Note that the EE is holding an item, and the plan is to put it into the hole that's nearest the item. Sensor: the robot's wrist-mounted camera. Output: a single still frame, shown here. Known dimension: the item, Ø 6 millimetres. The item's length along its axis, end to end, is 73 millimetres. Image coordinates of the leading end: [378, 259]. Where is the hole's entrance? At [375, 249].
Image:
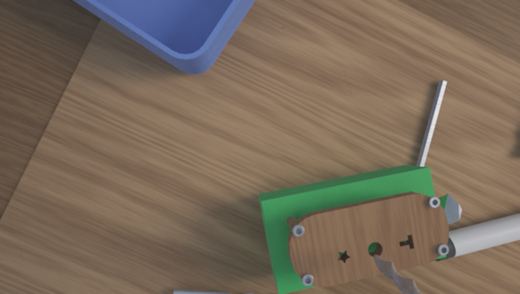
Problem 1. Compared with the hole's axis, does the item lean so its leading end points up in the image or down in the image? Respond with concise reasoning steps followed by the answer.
Leading end at [378, 259]
20 mm back along its center line: [403, 282]
If it were straight, that would be at [404, 279]
The difference has a component of 2.5 px down in the image
At about 2.76 px/mm, that's 2.5 / 2.76 = 0.9 mm
Its back end leans asin(0.9 / 20) = 3° that way, so its leading end points up in the image
So: up

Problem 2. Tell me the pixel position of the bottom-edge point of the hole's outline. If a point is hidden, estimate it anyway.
[375, 257]

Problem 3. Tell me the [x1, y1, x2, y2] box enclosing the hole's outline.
[367, 242, 382, 257]

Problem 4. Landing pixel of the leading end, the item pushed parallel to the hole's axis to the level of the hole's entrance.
[367, 250]
